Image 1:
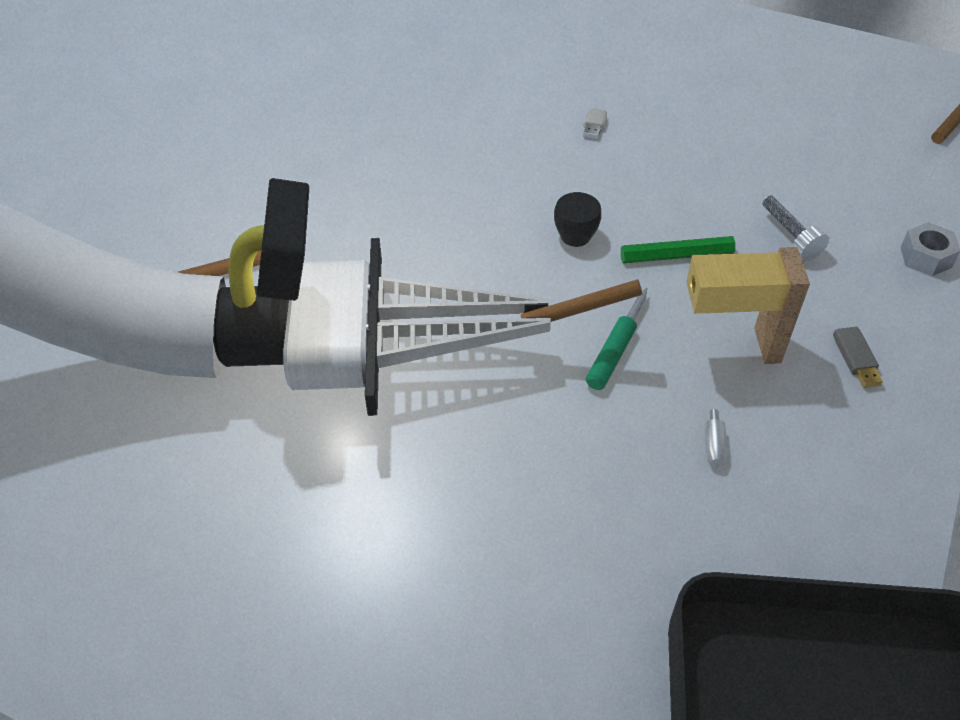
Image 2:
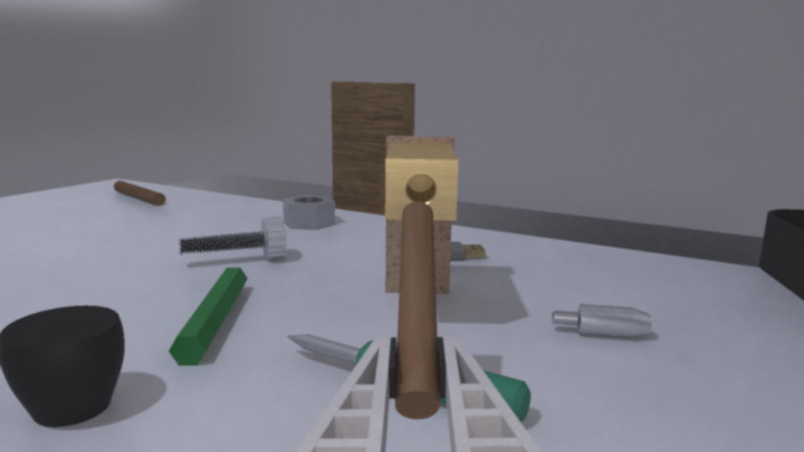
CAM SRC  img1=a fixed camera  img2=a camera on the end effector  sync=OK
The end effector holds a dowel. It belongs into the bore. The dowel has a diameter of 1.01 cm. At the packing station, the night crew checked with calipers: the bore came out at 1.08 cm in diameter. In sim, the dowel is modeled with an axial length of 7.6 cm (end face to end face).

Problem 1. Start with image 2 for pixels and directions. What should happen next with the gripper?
Tilt the dowel's back end 22° up in the image, pivoting on its leading end. Shift the dowel 0.15 cm right and 0.21 cm up in the image. Then guide it straight in.
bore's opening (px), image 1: [693, 284]
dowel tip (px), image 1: [640, 287]
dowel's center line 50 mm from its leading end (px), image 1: [562, 310]
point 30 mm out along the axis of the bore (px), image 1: [643, 286]
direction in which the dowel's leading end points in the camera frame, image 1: [0.93, -0.27, -0.26]
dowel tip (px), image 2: [417, 214]
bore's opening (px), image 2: [421, 189]
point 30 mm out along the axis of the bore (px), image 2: [422, 206]
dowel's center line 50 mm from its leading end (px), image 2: [417, 323]
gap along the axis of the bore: 3.17 cm
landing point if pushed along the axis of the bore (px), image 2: [417, 195]
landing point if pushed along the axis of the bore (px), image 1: [692, 285]
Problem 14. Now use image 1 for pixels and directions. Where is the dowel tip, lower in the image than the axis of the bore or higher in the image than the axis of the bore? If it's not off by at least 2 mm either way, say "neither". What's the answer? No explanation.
neither
